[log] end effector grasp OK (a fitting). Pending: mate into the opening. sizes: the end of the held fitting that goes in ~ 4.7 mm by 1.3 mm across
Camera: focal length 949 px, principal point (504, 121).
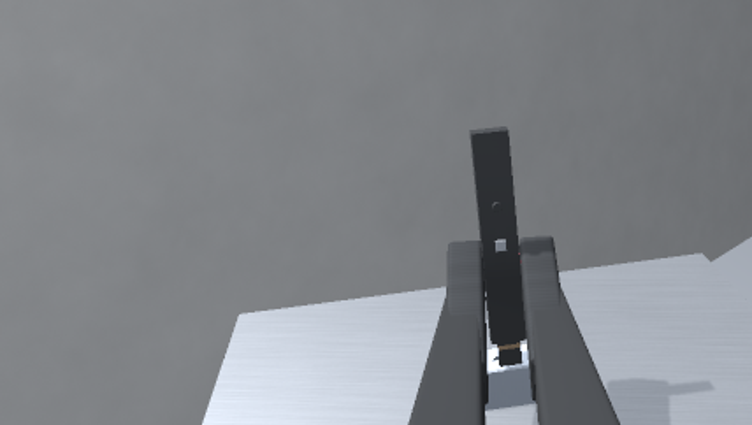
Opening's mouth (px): (503, 357)
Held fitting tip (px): (510, 364)
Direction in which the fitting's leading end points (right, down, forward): [0.09, 0.97, 0.21]
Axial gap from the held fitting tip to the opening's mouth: 0.8 mm
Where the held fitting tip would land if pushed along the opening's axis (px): (511, 367)
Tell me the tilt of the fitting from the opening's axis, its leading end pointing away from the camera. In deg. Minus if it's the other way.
-1
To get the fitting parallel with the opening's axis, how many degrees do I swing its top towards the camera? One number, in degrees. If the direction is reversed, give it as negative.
1
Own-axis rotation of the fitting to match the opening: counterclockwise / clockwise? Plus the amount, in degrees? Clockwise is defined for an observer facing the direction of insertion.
Unclear from this view: somewhere between 23° clockwise and 12° counterclockwise. A closer look or another angle would help.
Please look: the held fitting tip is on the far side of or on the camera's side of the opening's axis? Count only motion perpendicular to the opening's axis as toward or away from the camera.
Camera's side
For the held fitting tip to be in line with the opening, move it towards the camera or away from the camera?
Away
